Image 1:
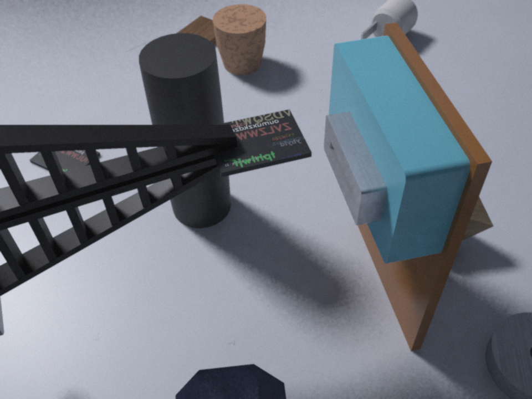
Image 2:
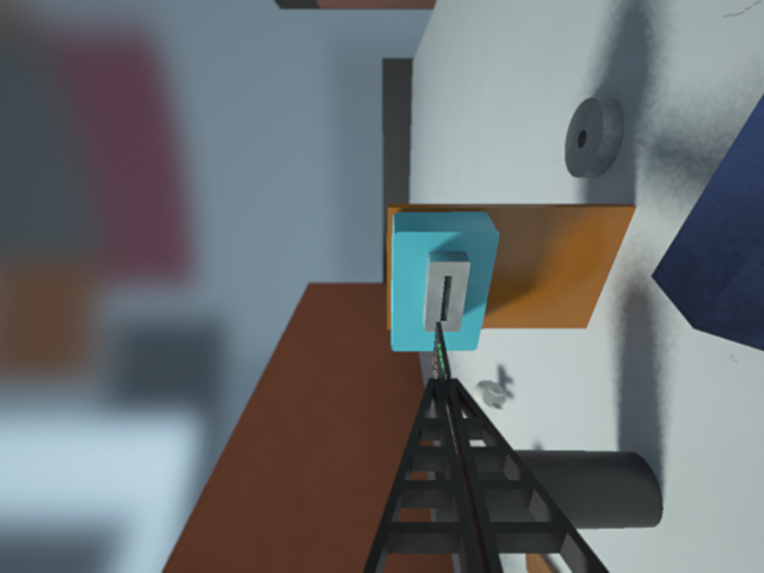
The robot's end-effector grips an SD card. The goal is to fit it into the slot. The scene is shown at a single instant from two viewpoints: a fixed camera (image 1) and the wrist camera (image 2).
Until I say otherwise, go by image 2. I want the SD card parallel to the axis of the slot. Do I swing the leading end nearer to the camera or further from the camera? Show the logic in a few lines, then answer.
If it were straight, the SD card would be seen about 44° from end-on
It's seen about 40° from end-on
Its rear end leans 44 - 40 = 4° nearer to the camera, so its leading end points further from the camera
So: nearer

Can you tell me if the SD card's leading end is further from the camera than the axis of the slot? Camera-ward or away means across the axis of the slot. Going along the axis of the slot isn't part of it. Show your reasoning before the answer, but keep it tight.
Image 2: leading end at (436, 342), slot at (445, 299)
Image 1: leading end at (300, 132), slot at (340, 168)
Let g be the gap along the axis, d the offset away from image 2's camera, and s the offset to the right in image 2
s ≈ -7.8 mm
In image 2 it looks 18.2 mm out along the axis: 0.62 g + 0.79 d + 0.03 s = 18.2
In image 1 it looks 11.8 mm out along the axis: 0.97 g + 0.22 d + 0.15 s = 11.8
Solving: g = 9.8 mm, d = 15.6 mm
So: yes

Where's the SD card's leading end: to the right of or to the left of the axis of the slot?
left

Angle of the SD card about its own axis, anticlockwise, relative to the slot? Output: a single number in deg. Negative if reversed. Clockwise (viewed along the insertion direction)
0
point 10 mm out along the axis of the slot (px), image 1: (312, 173)
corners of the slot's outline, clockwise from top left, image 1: (330, 140), (352, 191), (351, 198), (329, 147)
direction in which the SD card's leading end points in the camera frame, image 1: [0.96, -0.23, 0.18]
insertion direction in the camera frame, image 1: [0.98, -0.18, 0.13]
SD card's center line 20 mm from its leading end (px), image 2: (441, 374)
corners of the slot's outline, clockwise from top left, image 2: (444, 275), (452, 275), (446, 320), (439, 320)
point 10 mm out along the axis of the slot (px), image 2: (449, 313)
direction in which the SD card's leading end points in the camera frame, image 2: [0.01, -0.52, 0.85]
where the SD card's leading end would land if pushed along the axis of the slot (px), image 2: (433, 328)
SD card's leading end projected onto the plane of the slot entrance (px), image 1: (327, 127)
